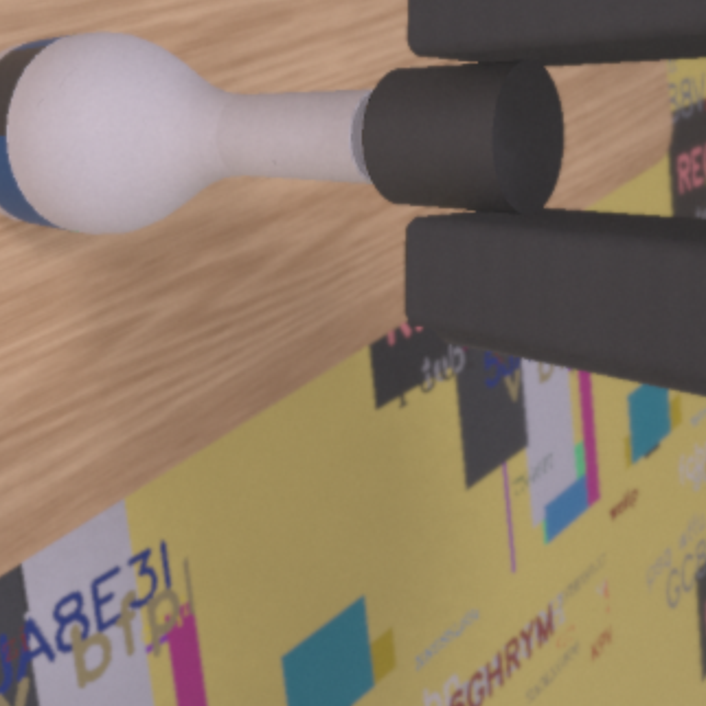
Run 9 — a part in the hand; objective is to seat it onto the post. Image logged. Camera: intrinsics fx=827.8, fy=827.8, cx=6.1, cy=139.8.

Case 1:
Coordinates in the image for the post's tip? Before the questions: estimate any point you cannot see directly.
(380, 136)

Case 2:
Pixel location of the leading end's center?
(399, 136)

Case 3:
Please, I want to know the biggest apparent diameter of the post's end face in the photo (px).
96

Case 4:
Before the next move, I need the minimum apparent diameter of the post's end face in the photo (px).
59

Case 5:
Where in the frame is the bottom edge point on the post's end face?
(379, 184)

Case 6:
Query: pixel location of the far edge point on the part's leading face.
(435, 136)

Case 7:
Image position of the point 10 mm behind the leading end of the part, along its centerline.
(503, 137)

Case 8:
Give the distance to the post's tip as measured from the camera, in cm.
9.6 cm

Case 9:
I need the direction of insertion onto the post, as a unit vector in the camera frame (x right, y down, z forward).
[-0.52, -0.01, 0.85]

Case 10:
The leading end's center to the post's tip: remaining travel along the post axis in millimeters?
2.3 mm

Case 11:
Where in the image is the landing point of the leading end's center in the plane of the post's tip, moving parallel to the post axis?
(380, 136)

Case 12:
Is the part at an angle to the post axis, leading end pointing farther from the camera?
no

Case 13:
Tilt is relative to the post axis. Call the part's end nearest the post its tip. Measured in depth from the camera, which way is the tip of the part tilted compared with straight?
Toward the camera

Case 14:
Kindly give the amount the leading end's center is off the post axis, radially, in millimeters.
0.1
